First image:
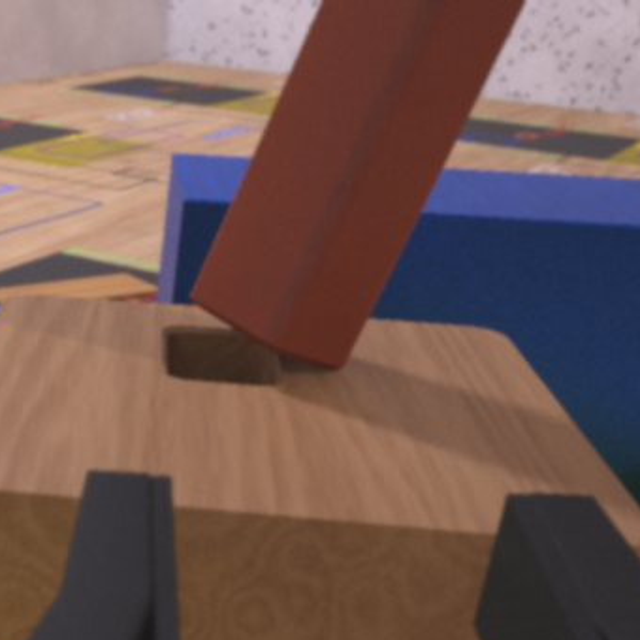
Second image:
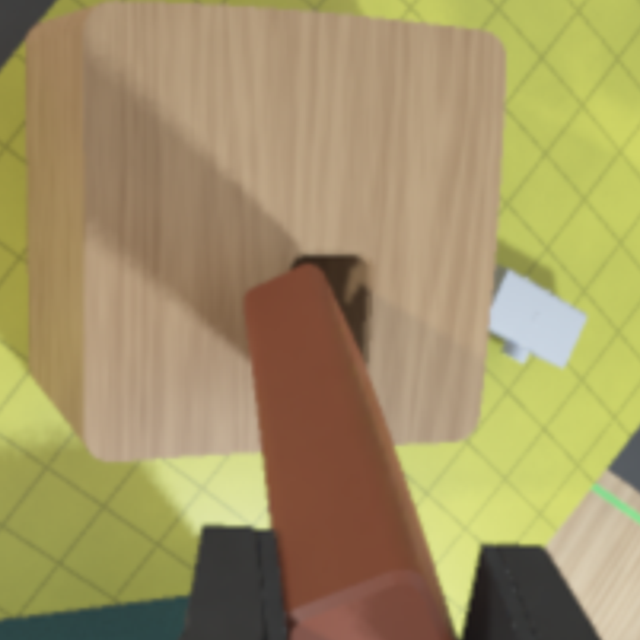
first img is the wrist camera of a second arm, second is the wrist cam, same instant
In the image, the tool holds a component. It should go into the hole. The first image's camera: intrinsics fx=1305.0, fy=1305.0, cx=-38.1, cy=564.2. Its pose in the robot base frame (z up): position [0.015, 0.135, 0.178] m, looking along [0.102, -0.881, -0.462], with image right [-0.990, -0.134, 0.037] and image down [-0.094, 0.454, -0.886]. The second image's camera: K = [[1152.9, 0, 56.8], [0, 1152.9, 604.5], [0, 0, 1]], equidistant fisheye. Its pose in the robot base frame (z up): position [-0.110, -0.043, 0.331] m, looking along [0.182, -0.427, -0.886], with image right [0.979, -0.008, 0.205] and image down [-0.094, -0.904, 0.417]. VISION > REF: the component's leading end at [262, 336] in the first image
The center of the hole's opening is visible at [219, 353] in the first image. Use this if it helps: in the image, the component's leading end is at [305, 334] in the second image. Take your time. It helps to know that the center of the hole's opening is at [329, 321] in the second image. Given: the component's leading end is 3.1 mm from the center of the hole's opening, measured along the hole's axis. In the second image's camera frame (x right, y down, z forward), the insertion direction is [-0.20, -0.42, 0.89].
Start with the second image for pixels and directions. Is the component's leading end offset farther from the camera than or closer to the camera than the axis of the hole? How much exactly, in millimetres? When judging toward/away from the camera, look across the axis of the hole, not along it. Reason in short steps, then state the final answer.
The second image: tip at [305, 334], hole at [329, 321]
The first image: tip at [262, 336], hole at [219, 353]
Let g be the gap along the axis, d the offset away from the second image's camera, and s the offset downward in the second image
s ≈ 4.8 mm
In the second image it looks -3.6 mm out along the axis: 0.46 g + 0.89 d - 0.02 s = -3.6
In the first image it looks 3.7 mm out along the axis: 0.95 g + 0.11 d + 0.28 s = 3.7
Solving: g = 3.1 mm, d = -5.6 mm
Final answer: Closer, 5.6 mm
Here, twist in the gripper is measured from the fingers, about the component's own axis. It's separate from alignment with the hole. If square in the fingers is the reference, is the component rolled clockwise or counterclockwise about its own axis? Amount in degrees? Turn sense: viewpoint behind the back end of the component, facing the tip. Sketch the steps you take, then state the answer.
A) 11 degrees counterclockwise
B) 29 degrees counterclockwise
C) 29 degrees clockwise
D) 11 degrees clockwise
Across its tip, its midline runs from [271, 349] to [339, 319]
Square in the fingers, that would run from [267, 331] to [342, 336]
So it's rolled about 29° counterclockwise
Final answer: B
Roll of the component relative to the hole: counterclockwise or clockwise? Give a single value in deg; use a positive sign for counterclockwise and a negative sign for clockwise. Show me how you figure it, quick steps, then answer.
Across its tip, its midline runs from [271, 349] to [339, 319]
Matched to the hole, that would run from [267, 331] to [342, 336]
So it's rolled about 29° counterclockwise
Final answer: 29
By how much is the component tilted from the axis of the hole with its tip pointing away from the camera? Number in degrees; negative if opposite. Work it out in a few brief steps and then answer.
Tip at [305, 334]
50 mm back along its center line: [329, 431]
If it were straight, that would be at [418, 395]
The difference has a component of 54.2 px closer to the camera
At about 4.92 px/mm, that's 54.2 / 4.92 = 11.0 mm
Its back end leans asin(11.0 / 50) = 13° that way, so its tip points farther from the camera
Final answer: 13
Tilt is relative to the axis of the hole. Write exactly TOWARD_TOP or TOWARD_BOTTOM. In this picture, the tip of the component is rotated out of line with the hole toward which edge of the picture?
TOWARD_TOP
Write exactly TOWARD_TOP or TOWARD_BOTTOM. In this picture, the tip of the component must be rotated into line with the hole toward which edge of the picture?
TOWARD_BOTTOM
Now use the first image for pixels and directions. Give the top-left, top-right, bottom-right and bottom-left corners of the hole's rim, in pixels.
[166, 325], [267, 332], [279, 385], [167, 376]
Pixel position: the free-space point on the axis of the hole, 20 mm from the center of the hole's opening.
[235, 240]
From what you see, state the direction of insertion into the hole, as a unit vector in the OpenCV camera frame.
[-0.04, 0.89, 0.46]
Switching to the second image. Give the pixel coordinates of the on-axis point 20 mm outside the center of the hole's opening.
[370, 342]
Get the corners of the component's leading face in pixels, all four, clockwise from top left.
[244, 295], [313, 264], [363, 372], [297, 401]
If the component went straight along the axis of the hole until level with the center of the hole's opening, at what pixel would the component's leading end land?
[299, 331]
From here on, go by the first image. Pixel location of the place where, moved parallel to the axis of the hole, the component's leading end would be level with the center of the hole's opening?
[259, 353]
